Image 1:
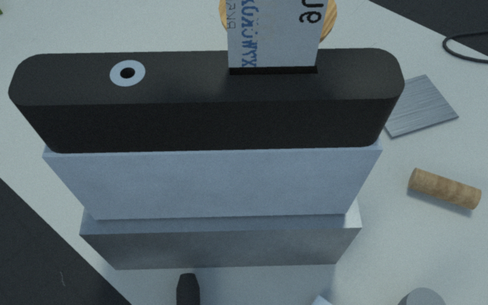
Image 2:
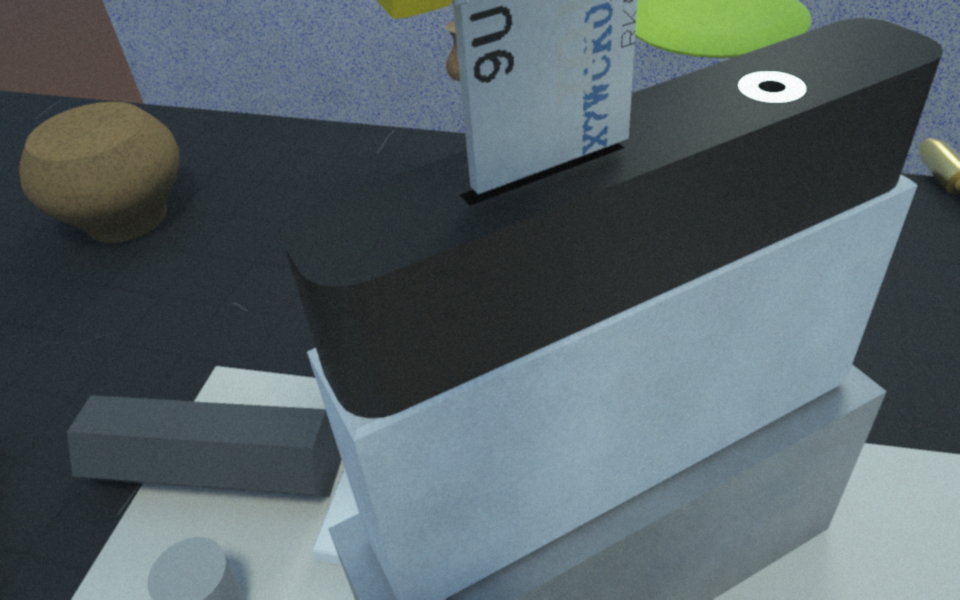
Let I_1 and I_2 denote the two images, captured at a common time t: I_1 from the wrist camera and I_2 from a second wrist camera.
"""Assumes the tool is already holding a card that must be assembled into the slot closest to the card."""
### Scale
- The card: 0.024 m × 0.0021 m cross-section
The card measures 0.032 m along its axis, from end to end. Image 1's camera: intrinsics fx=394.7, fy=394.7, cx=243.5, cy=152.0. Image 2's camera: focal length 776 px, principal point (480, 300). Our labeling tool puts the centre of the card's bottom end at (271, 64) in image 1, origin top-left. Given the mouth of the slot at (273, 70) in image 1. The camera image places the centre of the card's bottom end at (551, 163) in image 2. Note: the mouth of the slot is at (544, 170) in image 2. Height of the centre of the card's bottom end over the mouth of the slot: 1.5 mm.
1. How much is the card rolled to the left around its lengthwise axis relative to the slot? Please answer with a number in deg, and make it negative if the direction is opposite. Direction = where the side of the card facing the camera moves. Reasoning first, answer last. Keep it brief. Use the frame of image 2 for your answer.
Across its leading end, its midline runs from (474, 191) to (624, 136)
Matched to the slot, that would run from (474, 191) to (624, 136)
So it's rolled about 0°
Final answer: 0

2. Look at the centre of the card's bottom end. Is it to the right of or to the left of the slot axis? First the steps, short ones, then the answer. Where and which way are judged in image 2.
Leading end at (551, 163), slot at (544, 170)
Gap along the axis ≈ 1.5 mm
Pushed straight in, it lands at (551, 172)
Its miss has a component of 7.7 px to the right
Scale that way ≈ 7.27 px/mm
Offset = 7.7 / 7.27 = 1.1 mm
Final answer: right
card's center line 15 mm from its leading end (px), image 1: (274, 21)
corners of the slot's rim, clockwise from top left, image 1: (229, 67), (316, 65), (318, 73), (229, 75)
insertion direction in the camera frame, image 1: [0.00, 0.52, 0.85]
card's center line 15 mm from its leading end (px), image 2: (550, 59)
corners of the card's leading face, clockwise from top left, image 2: (470, 187), (619, 133), (628, 139), (478, 195)
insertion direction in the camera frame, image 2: [0.07, 0.74, 0.67]
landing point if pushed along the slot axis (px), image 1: (270, 68)
